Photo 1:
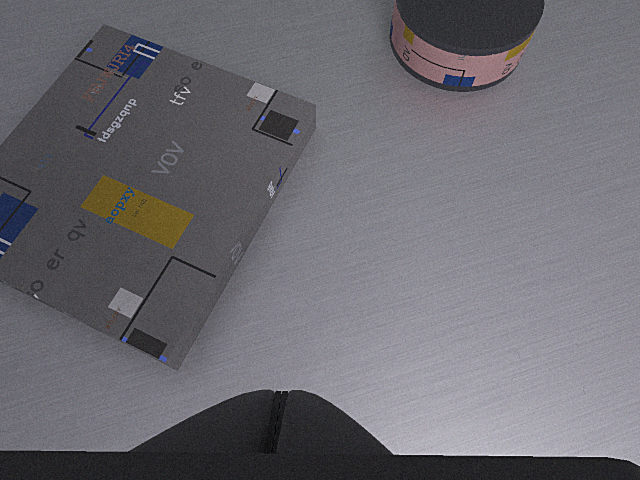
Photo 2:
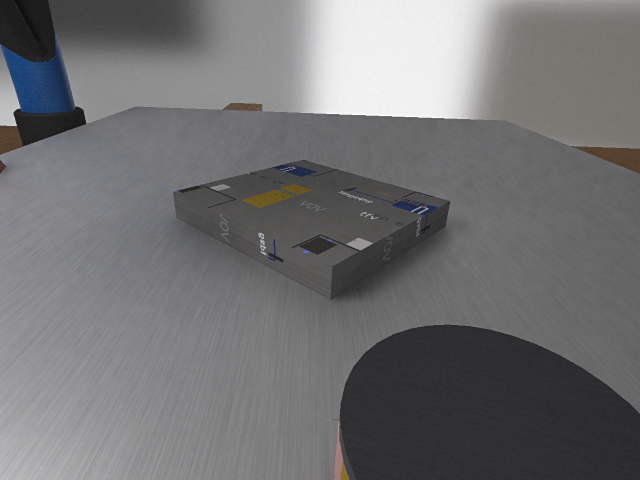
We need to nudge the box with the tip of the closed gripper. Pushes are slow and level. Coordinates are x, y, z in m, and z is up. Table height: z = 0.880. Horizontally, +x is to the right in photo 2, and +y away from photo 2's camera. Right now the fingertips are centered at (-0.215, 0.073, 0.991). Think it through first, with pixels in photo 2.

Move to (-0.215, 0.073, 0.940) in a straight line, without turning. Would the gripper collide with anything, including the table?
Path of the gripper's tip: (44, 59) to (67, 155)
Height above the table: 0.111 m to 0.060 m
Nothing is in the way.
Answer: No
